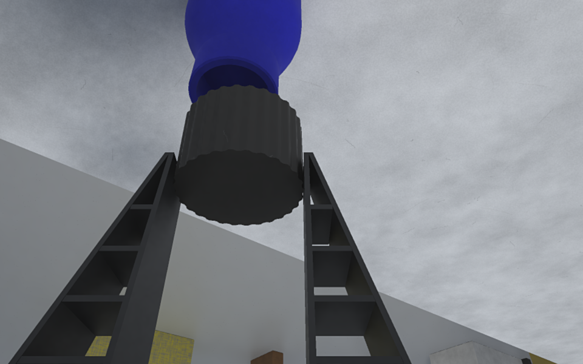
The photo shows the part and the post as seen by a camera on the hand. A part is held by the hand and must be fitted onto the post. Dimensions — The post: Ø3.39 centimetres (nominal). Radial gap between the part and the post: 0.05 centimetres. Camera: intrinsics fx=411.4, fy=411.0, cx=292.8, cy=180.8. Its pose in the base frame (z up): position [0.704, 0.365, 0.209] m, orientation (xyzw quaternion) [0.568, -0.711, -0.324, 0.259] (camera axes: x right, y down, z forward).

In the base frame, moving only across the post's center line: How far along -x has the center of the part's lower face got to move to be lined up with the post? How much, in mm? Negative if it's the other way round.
-2
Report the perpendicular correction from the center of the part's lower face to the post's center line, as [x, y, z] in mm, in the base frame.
[2.4, 4.9, 0.0]
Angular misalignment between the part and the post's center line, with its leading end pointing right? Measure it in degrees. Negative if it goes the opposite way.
-2
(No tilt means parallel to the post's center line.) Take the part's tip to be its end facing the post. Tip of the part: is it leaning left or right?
Left.
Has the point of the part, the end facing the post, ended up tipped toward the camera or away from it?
Toward the camera
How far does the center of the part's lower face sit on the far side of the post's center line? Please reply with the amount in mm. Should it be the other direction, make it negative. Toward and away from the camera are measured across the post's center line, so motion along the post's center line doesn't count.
0
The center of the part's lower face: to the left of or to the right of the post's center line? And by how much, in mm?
right, 5 mm
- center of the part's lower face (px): (244, 130)
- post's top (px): (233, 96)
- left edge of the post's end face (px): (189, 89)
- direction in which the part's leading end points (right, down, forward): [-0.02, -0.80, 0.60]
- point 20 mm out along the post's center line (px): (227, 132)
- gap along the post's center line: 18 mm
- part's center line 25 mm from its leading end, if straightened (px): (237, 183)
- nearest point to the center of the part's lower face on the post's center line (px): (228, 127)
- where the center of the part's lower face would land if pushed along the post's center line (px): (247, 99)
